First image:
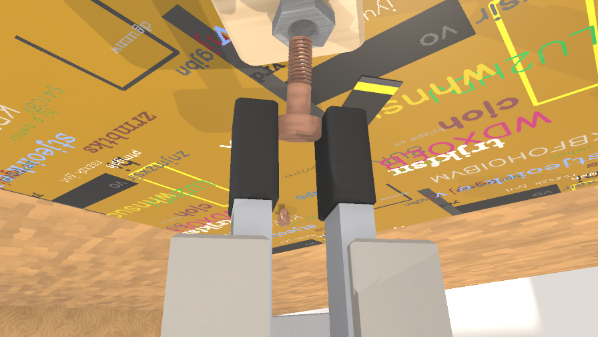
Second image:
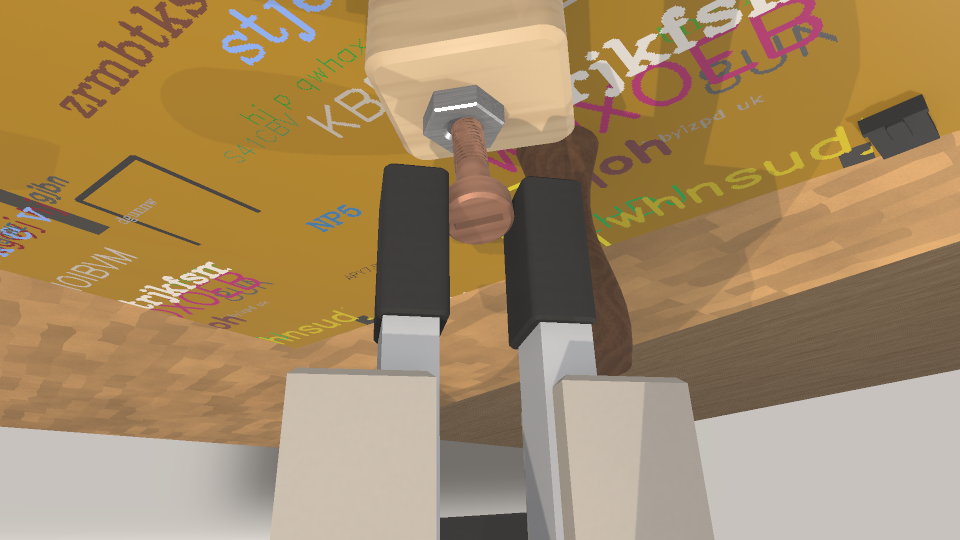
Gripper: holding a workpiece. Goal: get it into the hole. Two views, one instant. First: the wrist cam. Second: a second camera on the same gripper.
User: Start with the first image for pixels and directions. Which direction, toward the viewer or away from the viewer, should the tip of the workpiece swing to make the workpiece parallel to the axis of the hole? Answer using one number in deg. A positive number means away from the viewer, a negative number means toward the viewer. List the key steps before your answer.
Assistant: If it were straight, the workpiece would be seen about 48° from end-on
It's seen about 65° from end-on
Its tail end leans 65 - 48 = 17° away from the viewer, so its tip points toward the viewer
=> 17

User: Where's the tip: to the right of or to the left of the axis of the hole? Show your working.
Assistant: Tip at [300, 40], hole at [303, 31]
Gap along the axis ≈ 1.2 mm
Pushed straight in, it lands at [300, 36]
Its miss has a component of 3.0 px to the left
Scale that way ≈ 4.07 px/mm
Offset = 3.0 / 4.07 = 0.7 mm
=> left

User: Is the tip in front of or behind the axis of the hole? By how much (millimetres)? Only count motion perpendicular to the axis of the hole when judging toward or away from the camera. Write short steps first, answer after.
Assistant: The first image: tip at [300, 40], hole at [303, 31]
The second image: tip at [467, 129], hole at [463, 130]
Let g be the gap along the axis, d the offset away from the first image's camera, and s the offset to the right in the first image
s ≈ -0.7 mm
In the first image it looks 2.1 mm out along the axis: 0.73 g + 0.68 d = 2.1
In the second image it looks -0.2 mm out along the axis: 0.79 g - 0.61 d + 0.03 s = -0.2
Solving: g = 1.2 mm, d = 1.8 mm
=> 1.8 mm behind

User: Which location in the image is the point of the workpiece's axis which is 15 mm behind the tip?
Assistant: [298, 99]

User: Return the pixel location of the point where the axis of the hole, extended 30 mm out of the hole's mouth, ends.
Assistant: [308, 139]

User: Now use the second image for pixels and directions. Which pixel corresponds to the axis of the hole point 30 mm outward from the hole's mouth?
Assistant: [466, 277]

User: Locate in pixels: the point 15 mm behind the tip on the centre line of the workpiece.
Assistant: [473, 182]

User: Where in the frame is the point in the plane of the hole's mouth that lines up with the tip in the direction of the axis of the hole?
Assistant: [466, 124]

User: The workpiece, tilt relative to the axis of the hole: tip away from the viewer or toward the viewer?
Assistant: away

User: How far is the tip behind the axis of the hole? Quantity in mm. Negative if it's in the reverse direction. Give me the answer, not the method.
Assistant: -1.9

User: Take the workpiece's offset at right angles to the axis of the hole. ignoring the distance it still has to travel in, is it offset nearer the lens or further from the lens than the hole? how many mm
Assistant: nearer the lens, 1.9 mm
